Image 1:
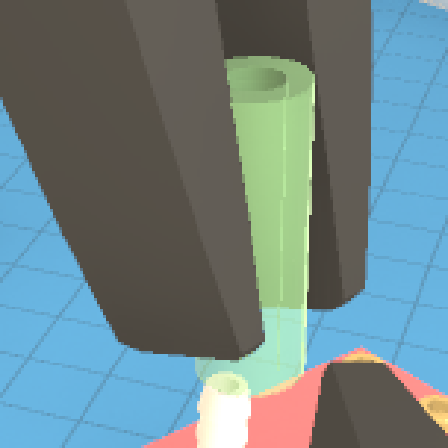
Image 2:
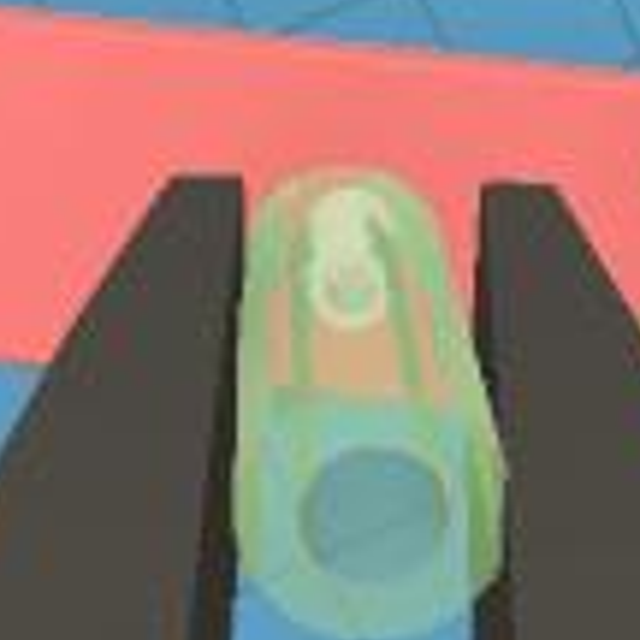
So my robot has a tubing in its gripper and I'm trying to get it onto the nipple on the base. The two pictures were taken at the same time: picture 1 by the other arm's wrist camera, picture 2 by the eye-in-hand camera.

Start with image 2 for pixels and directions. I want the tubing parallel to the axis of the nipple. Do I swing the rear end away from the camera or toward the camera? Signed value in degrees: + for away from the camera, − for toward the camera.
-3
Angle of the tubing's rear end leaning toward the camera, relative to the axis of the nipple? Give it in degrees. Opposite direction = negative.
-3
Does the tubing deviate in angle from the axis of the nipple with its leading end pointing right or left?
Left
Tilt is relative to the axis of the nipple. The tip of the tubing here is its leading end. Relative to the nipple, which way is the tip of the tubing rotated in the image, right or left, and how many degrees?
Left, 3 degrees
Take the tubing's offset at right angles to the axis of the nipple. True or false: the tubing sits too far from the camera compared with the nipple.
False
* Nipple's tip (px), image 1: x=226, y=384
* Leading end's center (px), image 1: x=249, y=368
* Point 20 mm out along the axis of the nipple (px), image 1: x=243, y=221
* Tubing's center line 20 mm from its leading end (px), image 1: x=252, y=200
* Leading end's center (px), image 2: x=343, y=263
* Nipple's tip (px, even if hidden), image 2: x=350, y=291
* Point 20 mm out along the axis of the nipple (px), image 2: x=348, y=403
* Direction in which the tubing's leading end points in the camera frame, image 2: [-0.04, -0.32, 0.95]
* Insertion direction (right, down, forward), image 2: [0.01, -0.26, 0.97]
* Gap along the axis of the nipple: 3.0 mm
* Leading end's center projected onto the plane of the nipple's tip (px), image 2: x=343, y=249
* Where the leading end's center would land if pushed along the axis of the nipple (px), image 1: x=246, y=392
